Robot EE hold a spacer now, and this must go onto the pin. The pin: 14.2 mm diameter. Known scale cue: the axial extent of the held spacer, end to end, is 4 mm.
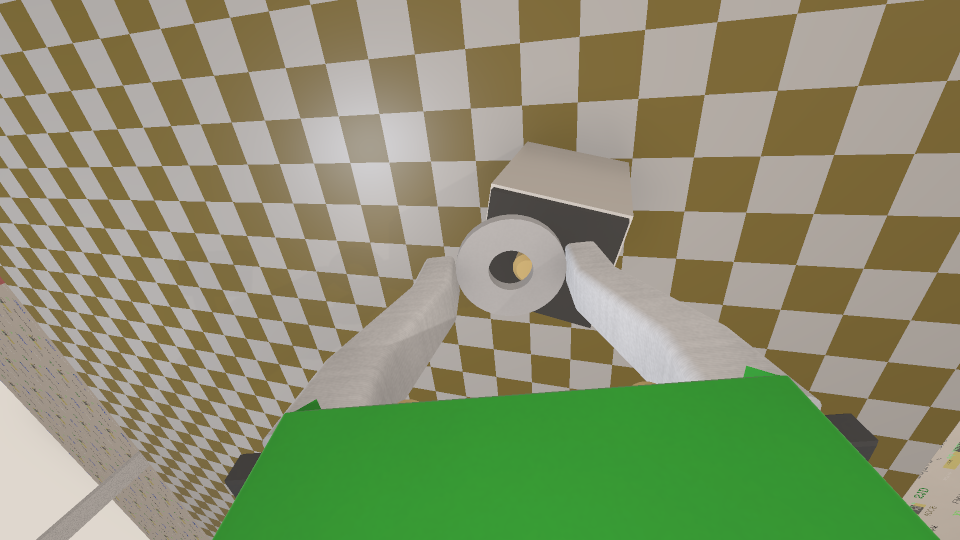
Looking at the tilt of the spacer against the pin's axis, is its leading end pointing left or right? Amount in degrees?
14 degrees left
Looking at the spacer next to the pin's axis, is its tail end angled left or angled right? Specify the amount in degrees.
14 degrees right
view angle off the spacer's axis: 28 degrees
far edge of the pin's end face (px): (524, 280)
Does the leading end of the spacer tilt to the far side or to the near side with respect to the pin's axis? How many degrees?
7 degrees to the far side
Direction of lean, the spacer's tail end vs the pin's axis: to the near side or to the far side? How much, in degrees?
7 degrees to the near side
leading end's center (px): (510, 264)
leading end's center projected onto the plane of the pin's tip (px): (524, 235)
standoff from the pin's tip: 24 mm
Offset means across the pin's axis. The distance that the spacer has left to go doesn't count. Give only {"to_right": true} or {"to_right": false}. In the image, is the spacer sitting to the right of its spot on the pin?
{"to_right": false}
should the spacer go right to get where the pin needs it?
yes
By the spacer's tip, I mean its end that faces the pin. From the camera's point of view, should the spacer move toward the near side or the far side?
Toward the far side.
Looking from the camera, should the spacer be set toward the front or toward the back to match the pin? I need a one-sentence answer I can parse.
It should be set toward the back.
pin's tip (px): (528, 271)
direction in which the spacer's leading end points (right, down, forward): [0.02, -0.48, 0.88]
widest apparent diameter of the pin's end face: 25 px
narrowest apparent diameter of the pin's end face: 21 px
